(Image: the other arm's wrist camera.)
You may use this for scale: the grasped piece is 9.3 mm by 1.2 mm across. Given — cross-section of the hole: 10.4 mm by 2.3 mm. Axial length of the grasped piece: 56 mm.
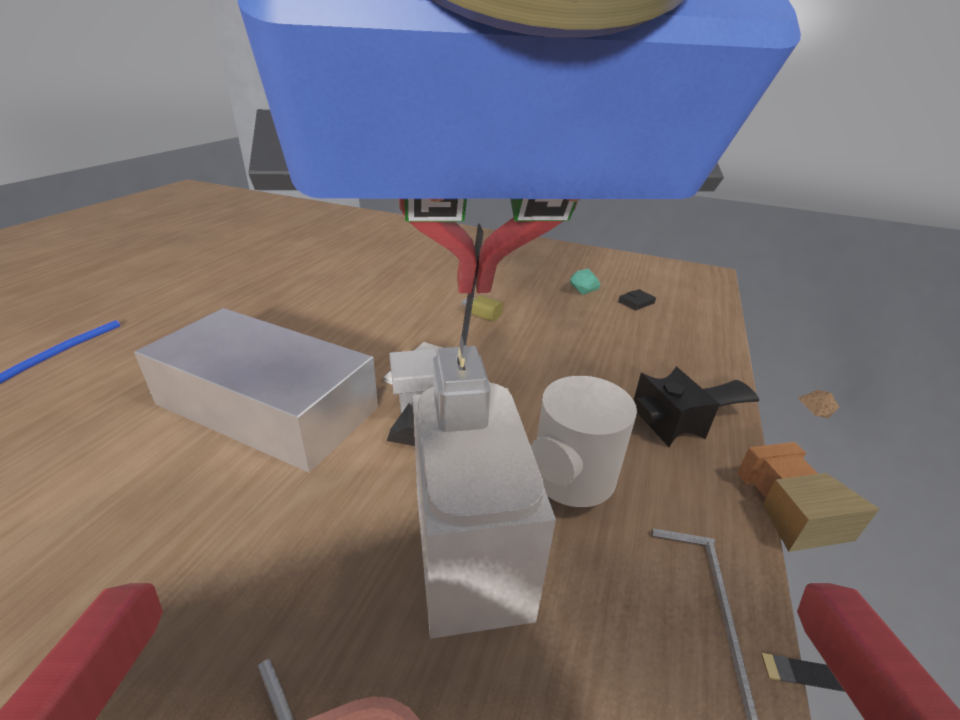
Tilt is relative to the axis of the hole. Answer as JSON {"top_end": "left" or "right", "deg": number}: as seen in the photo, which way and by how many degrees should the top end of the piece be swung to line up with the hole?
{"top_end": "left", "deg": 6}

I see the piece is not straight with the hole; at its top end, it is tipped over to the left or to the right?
It is tipped to the right.

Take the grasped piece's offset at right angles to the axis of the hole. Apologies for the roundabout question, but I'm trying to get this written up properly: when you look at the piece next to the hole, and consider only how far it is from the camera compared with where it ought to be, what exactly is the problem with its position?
It's too far from the camera

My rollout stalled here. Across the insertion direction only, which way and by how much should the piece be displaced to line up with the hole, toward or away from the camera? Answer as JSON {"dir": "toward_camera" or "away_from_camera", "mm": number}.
{"dir": "toward_camera", "mm": 1}
